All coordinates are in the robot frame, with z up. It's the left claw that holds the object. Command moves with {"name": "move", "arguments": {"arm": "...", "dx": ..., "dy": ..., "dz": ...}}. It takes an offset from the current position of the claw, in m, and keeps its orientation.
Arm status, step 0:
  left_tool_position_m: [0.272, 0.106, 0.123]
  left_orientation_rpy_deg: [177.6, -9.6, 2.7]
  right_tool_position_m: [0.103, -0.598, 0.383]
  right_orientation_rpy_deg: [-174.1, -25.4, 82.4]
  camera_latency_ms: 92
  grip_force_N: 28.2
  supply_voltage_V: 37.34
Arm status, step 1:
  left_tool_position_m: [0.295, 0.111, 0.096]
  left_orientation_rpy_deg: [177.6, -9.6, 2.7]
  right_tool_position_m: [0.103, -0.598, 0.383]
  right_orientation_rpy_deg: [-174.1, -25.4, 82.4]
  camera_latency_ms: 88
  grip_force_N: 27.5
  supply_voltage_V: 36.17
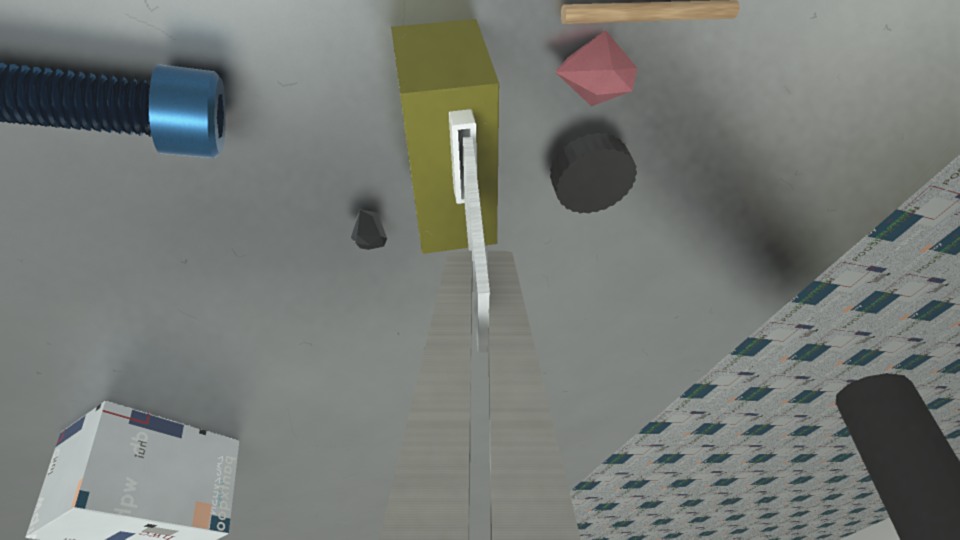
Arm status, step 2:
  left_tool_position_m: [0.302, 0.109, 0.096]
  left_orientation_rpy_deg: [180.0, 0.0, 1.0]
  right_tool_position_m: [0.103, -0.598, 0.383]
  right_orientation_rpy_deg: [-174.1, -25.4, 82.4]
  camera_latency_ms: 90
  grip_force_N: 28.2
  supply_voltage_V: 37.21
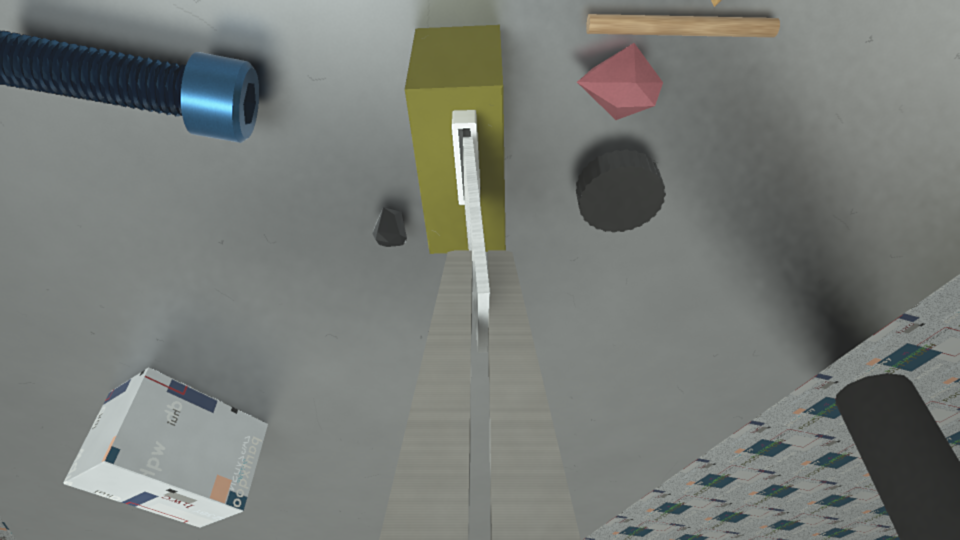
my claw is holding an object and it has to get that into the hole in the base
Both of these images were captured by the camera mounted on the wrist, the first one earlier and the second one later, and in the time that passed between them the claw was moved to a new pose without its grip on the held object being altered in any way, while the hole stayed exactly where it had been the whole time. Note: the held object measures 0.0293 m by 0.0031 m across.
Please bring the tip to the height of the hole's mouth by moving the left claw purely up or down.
{"name": "move", "arguments": {"arm": "left", "dx": 0.000, "dy": 0.000, "dz": -0.003}}
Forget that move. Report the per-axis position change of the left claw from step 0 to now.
[0.030, 0.003, -0.027]
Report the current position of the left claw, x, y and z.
[0.302, 0.109, 0.096]
